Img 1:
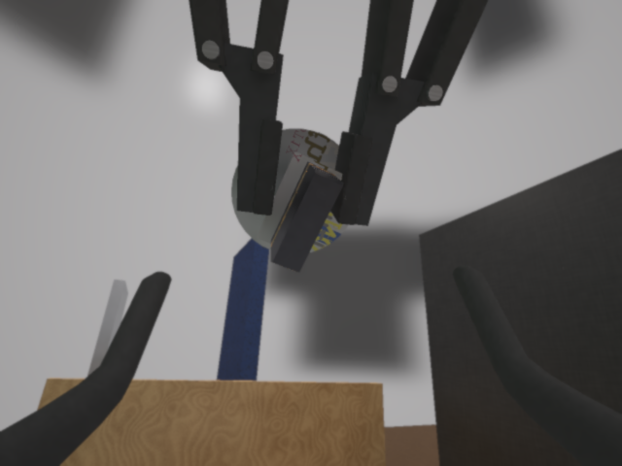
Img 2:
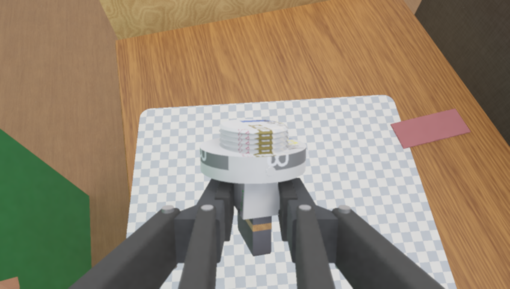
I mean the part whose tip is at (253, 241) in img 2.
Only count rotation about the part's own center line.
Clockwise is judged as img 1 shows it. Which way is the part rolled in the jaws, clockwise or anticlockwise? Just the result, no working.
Clockwise

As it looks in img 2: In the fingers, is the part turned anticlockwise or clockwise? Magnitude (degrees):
17° anticlockwise

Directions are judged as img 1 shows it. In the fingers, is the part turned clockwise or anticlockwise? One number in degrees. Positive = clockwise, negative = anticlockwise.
17

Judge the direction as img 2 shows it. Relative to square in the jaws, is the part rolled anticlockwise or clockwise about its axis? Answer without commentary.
Anticlockwise
